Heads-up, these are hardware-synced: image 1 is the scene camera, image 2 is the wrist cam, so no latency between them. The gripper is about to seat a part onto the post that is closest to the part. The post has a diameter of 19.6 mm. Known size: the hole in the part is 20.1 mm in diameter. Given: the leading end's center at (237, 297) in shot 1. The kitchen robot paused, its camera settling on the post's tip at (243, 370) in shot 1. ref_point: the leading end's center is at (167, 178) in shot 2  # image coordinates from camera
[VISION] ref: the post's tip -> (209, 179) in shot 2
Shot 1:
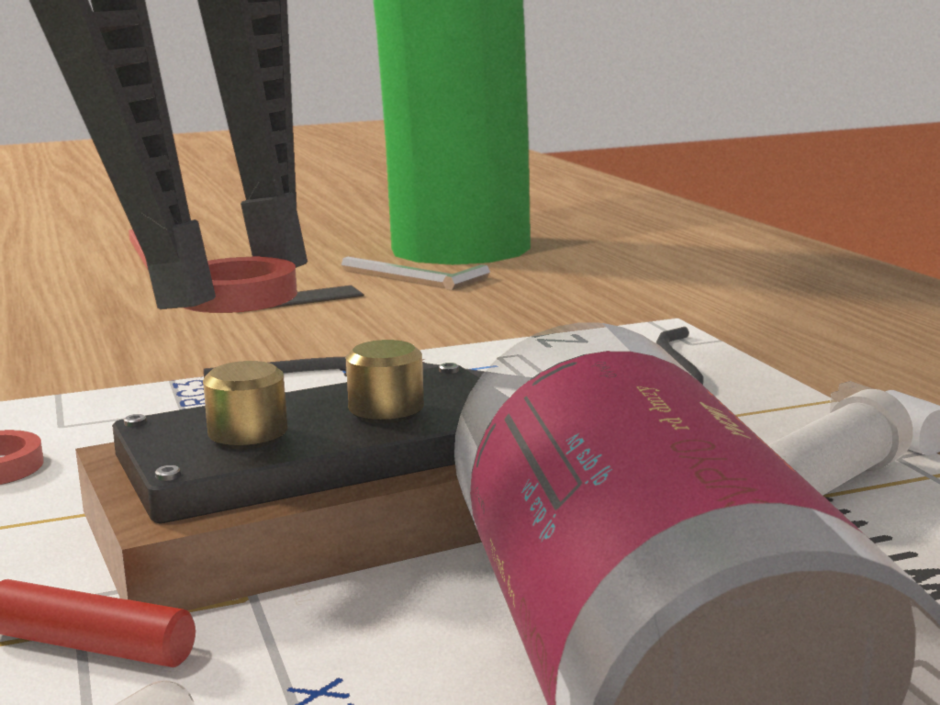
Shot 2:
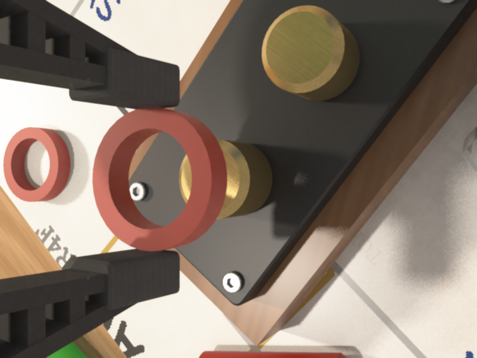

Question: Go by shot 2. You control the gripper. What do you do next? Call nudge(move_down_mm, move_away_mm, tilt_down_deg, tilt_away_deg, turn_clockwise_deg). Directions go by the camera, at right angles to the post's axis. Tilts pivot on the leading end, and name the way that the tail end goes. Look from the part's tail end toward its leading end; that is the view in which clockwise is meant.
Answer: nudge(0.0, 0.1, 0, 0, 0)
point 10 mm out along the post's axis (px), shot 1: (239, 331)
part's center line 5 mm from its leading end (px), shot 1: (235, 277)
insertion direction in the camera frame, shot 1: [0.02, 0.95, 0.31]
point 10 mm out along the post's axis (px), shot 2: (188, 179)
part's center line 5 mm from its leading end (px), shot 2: (153, 179)
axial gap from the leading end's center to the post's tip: 18.5 mm
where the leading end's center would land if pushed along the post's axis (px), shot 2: (209, 178)
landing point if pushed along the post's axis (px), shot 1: (243, 370)
